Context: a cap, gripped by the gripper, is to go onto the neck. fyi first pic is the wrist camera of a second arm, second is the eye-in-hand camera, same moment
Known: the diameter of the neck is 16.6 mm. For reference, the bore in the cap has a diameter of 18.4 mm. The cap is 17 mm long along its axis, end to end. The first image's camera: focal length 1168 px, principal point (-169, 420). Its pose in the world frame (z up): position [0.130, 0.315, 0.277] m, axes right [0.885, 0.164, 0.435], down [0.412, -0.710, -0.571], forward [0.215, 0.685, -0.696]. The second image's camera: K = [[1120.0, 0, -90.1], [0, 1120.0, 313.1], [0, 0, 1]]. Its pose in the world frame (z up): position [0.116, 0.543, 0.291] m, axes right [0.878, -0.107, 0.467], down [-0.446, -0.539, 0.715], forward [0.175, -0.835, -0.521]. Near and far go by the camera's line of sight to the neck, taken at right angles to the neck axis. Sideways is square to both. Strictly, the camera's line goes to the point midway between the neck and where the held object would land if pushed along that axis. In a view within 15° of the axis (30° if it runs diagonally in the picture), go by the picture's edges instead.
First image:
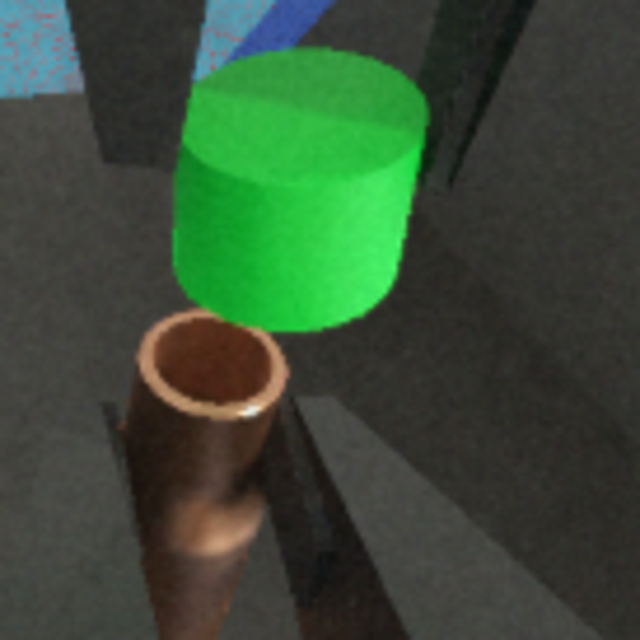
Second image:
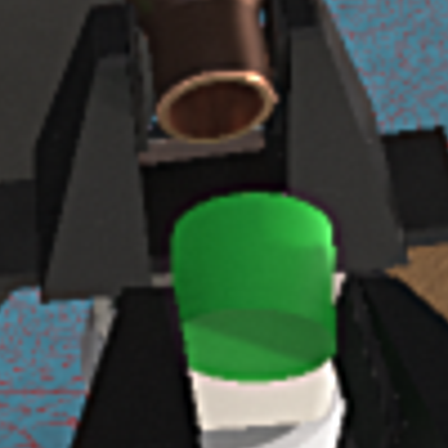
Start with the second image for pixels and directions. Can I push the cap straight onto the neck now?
Not yet. Tilt the cap's rear end 7° right and 3° to the far side, pivoting on its leading end. Move the cap 2.4 mm left and 4.0 mm to the near side. Then slide it straight on.
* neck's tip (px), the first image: (212, 360)
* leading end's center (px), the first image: (281, 260)
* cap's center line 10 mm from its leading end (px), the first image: (290, 180)
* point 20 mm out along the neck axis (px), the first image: (248, 229)
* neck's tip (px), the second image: (215, 110)
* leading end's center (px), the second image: (251, 235)
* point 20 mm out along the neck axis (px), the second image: (232, 229)
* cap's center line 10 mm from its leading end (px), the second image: (251, 298)
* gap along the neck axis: 19.1 mm
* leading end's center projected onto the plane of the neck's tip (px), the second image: (234, 123)
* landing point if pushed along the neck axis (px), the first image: (242, 384)

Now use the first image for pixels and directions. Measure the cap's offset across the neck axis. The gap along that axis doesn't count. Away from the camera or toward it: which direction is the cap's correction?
Away from the camera.

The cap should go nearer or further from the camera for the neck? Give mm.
Further, 2.5 mm.
